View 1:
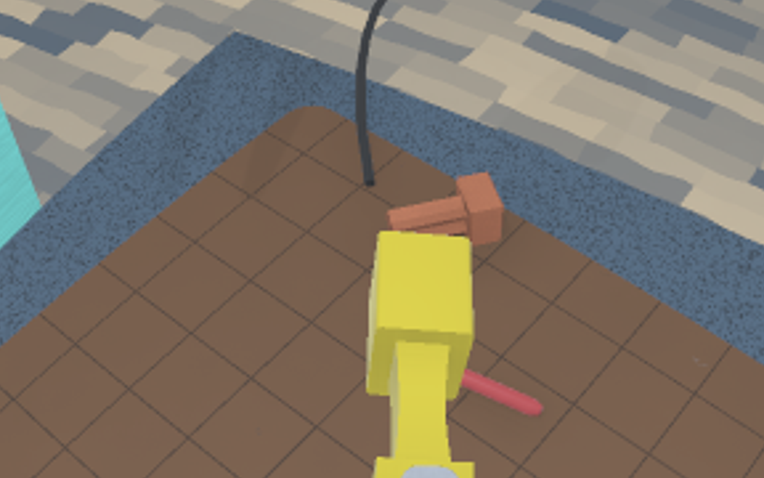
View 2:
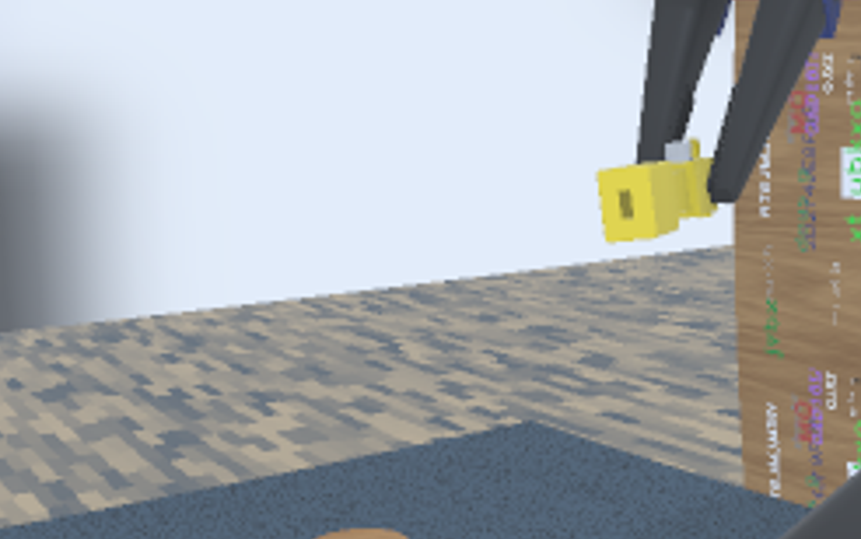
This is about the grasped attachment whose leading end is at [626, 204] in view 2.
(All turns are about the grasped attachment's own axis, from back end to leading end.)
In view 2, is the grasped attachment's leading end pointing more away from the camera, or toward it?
Toward

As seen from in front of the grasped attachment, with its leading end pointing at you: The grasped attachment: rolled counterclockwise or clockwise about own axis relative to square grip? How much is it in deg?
7 deg counterclockwise

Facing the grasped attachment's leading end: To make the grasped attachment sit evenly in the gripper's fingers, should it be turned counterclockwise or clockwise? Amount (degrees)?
7 deg clockwise

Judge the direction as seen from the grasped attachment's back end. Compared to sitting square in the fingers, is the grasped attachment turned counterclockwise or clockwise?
Clockwise
